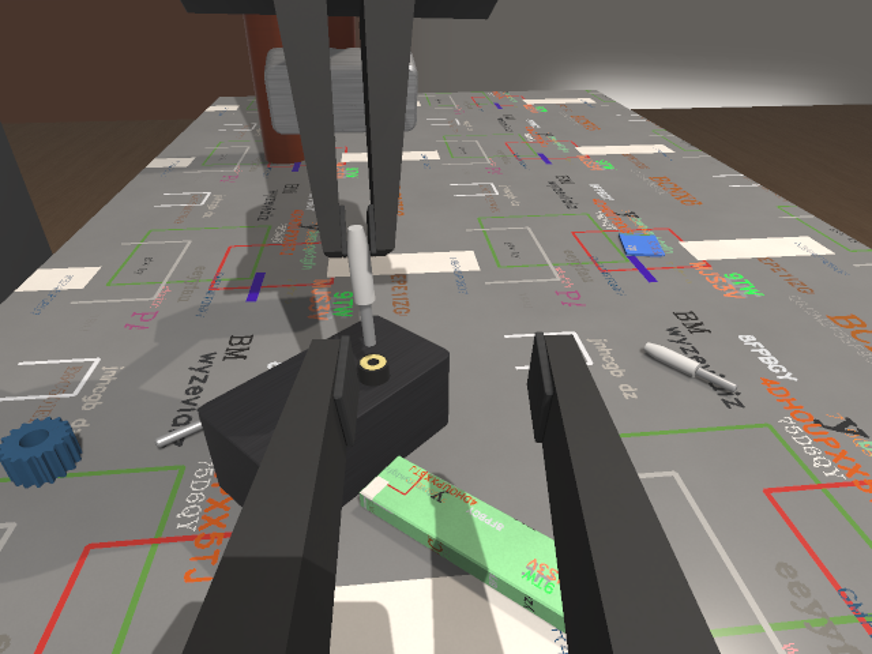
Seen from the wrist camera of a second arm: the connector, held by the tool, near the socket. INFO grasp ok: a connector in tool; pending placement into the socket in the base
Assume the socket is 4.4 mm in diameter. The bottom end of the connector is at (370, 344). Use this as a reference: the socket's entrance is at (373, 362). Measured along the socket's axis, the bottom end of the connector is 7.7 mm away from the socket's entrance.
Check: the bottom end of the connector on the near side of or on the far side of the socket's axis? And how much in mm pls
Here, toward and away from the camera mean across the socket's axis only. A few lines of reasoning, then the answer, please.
Tip at (370, 344), socket at (373, 362)
Gap along the axis ≈ 7.7 mm
Pushed straight in, it lands at (371, 362)
Its miss has a component of 0.4 px to the near side
Scale that way ≈ 1.65 px/mm
Offset = 0.4 / 1.65 = 0.2 mm
Final answer: near side, 0.2 mm
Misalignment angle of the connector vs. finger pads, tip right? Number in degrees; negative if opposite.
4
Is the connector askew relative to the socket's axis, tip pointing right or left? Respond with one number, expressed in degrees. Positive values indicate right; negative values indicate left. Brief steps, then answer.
Tip at (370, 344)
30 mm back along its center line: (360, 267)
If it were straight, that would be at (364, 267)
The difference has a component of 4.2 px left
At about 3.15 px/mm, that's 4.2 / 3.15 = 1.3 mm
Its back end leans asin(1.3 / 30) = 2° that way, so its tip points right
Final answer: 2
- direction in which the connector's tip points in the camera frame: [0.04, 0.84, 0.54]
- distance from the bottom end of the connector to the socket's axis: 0.6 mm
